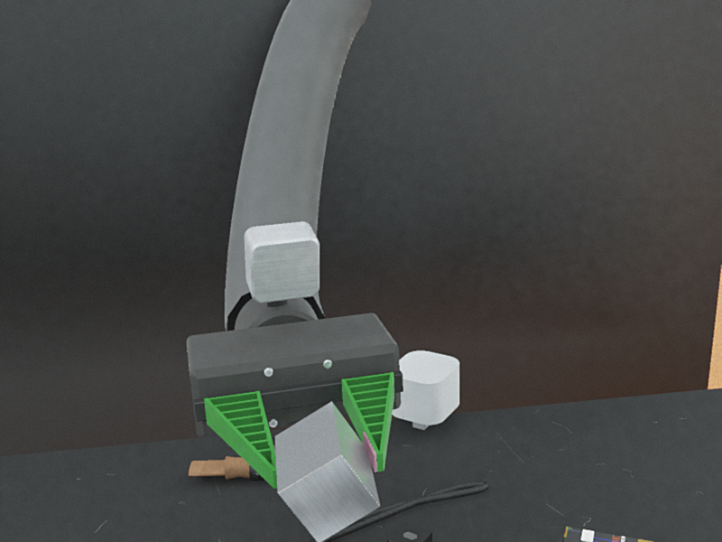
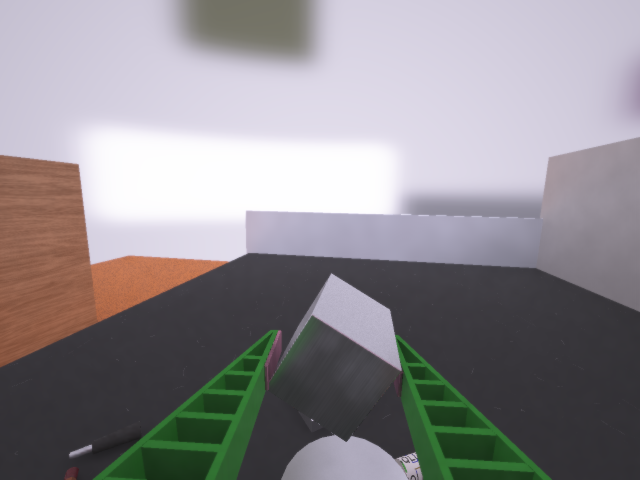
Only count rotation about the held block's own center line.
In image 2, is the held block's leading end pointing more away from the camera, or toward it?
away
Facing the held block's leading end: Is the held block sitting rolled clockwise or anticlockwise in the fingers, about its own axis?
anticlockwise
